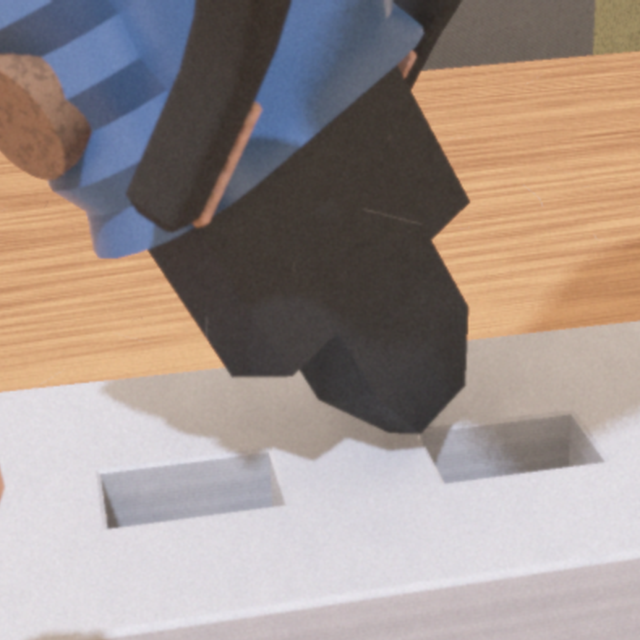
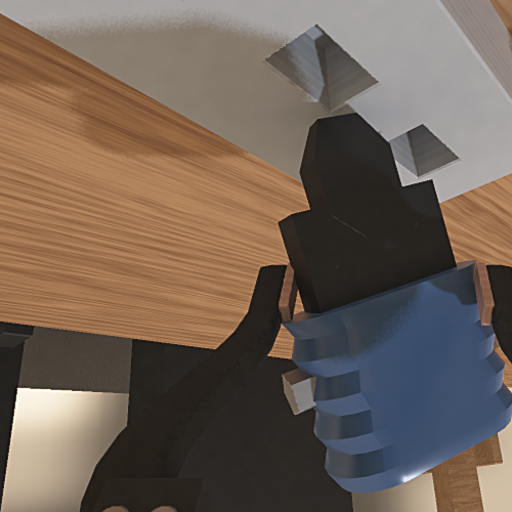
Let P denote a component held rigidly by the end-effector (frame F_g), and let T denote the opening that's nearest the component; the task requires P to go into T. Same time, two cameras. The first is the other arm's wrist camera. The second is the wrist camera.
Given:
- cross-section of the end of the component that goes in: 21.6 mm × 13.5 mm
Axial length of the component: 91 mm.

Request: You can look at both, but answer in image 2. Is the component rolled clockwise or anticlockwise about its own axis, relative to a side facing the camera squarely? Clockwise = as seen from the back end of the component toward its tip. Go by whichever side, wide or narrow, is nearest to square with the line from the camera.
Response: Clockwise
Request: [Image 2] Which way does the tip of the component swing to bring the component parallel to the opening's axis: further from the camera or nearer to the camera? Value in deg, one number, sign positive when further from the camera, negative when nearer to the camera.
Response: +25
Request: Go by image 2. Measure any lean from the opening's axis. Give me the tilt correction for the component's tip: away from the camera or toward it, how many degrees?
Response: Away from the camera, 25°
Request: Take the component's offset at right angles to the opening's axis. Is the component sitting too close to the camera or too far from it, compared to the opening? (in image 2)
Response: Too far
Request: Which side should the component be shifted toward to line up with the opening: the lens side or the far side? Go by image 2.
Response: the lens side
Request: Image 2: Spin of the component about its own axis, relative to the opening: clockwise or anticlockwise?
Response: Anticlockwise
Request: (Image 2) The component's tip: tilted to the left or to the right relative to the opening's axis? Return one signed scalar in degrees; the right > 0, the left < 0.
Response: -11
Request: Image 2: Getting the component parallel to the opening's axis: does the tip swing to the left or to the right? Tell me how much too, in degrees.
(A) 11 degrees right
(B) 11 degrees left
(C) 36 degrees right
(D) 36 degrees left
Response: A
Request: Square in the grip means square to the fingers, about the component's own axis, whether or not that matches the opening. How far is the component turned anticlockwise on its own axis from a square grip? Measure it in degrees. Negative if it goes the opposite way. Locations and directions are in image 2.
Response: -26
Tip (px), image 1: [427, 409]
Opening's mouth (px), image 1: [510, 445]
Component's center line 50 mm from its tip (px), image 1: [250, 113]
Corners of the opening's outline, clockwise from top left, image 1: [418, 430], [571, 411], [606, 460], [445, 481]
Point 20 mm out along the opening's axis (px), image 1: [512, 319]
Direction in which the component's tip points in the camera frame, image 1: [0.45, 0.76, 0.46]
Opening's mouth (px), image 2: [324, 73]
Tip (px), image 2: [333, 119]
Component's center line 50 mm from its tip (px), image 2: [385, 300]
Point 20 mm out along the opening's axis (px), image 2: [330, 141]
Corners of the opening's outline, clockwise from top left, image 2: [264, 61], [316, 26], [378, 84], [330, 111]
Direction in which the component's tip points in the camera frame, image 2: [-0.28, -0.96, -0.07]
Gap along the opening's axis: 4 mm
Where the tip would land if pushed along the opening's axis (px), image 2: [331, 107]
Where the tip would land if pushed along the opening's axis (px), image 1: [427, 433]
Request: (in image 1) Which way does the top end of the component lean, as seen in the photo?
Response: Left
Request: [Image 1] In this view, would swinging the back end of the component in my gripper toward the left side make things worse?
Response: Yes
